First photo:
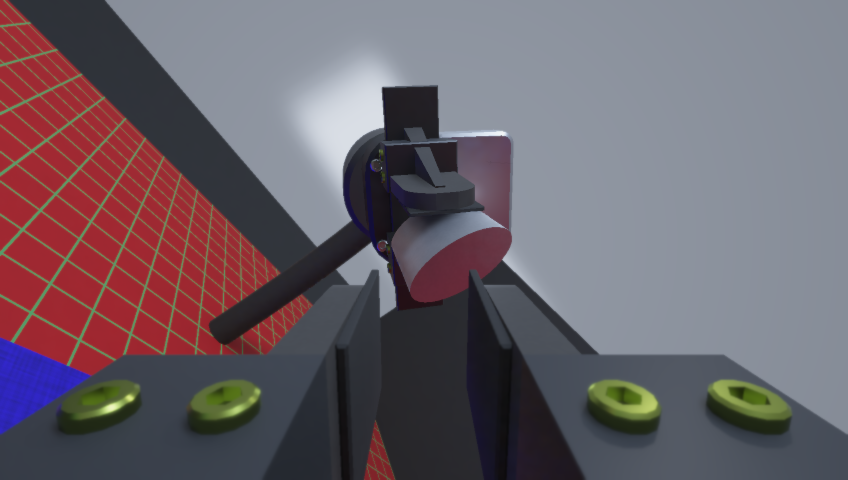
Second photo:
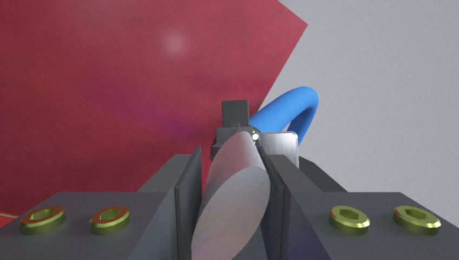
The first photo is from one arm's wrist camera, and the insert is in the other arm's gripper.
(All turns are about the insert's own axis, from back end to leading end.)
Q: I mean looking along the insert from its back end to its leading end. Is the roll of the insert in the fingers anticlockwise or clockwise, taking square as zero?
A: clockwise
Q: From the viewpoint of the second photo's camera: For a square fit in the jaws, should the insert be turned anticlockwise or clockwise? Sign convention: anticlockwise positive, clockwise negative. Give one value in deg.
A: 29
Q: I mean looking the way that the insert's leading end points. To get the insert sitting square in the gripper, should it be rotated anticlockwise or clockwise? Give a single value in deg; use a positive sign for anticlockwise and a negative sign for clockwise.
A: 29
